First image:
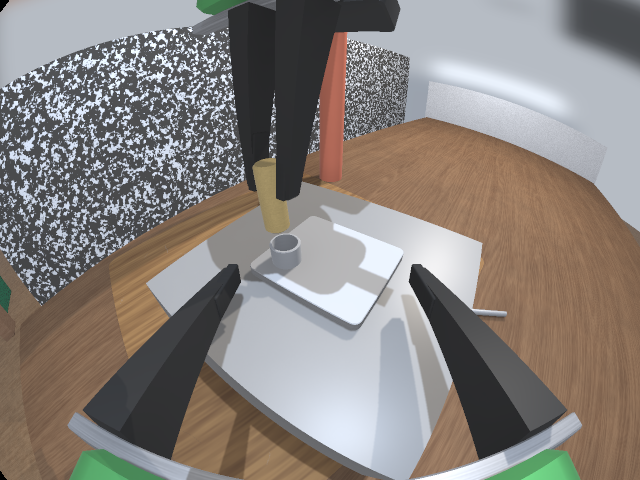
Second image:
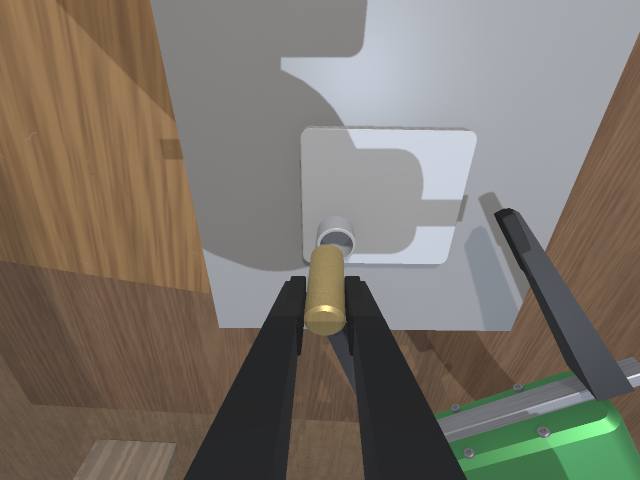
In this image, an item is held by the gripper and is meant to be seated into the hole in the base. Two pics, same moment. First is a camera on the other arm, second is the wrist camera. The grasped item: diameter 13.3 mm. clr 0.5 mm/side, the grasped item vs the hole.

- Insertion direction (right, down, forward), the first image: [-0.01, 0.78, 0.63]
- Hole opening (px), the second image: [336, 245]

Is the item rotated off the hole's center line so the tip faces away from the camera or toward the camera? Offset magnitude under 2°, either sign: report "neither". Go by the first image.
neither

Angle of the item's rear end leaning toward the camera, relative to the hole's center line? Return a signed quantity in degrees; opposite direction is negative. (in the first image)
0
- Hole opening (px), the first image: [284, 242]
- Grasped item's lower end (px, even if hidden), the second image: [327, 256]
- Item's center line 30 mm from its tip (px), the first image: [268, 175]

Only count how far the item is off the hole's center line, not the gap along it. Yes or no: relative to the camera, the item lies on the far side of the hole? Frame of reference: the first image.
Yes

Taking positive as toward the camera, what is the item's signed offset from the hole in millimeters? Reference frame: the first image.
-2.9 mm
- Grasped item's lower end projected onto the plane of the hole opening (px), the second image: [327, 245]
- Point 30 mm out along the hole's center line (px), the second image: [338, 290]
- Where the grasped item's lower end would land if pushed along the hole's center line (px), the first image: [279, 239]

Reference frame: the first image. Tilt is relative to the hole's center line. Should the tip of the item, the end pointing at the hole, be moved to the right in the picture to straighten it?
No

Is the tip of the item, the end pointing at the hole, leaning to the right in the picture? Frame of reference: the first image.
Yes
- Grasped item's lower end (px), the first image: [277, 227]
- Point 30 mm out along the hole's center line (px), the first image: [279, 192]
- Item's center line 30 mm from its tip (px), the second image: [325, 309]

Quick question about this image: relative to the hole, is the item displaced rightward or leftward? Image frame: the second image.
It's displaced leftward.

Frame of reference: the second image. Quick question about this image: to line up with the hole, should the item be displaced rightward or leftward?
It should be displaced rightward.
